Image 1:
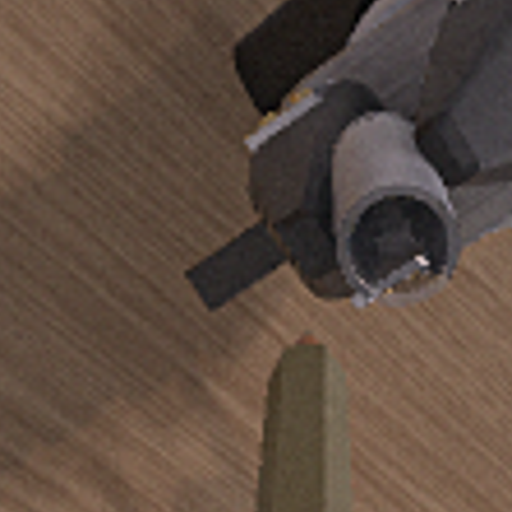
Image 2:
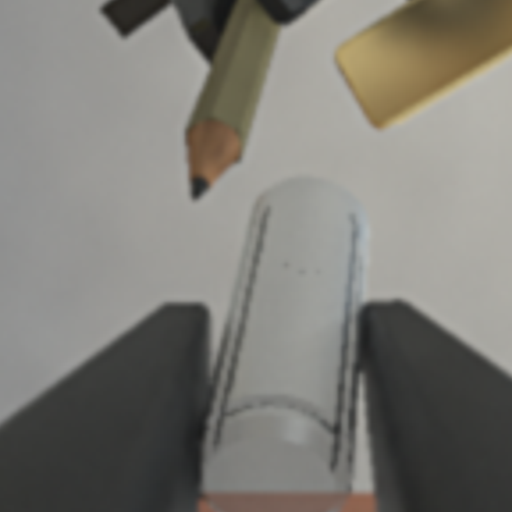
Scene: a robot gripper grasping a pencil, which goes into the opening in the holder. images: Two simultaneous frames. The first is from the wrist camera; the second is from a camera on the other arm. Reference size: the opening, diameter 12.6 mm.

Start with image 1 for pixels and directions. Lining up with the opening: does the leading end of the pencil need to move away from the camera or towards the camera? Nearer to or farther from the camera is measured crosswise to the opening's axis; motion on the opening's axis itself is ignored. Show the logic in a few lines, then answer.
Image 1: leading end at (308, 335), opening at (398, 246)
Image 2: leading end at (194, 198), opening at (308, 229)
Let g be the gap along the axis, d the offset away from image 1's camera, and s the offset to the right in image 1
s ≈ -12.4 mm
In image 1 it looks 8.6 mm out along the axis: 0.28 g + 0.95 d + 0.11 s = 8.6
In image 2 it looks 1.8 mm out along the axis: 0.52 g + 0.68 d + 0.52 s = 1.8
Solving: g = 3.5 mm, d = 9.5 mm
=> towards

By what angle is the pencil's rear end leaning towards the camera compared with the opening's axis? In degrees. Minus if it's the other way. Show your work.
If it were straight, the pencil would be seen about 19° from end-on
It's seen about 18° from end-on
Its rear end leans 19 - 18 = 1° towards the camera, so its leading end points away from the camera
=> 1
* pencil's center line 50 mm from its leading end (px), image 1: (303, 495)
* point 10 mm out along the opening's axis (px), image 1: (403, 269)
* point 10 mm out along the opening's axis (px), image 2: (314, 191)
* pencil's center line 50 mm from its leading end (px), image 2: (244, 57)
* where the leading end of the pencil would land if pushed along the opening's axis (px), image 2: (190, 211)
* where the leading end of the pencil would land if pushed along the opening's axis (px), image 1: (308, 326)
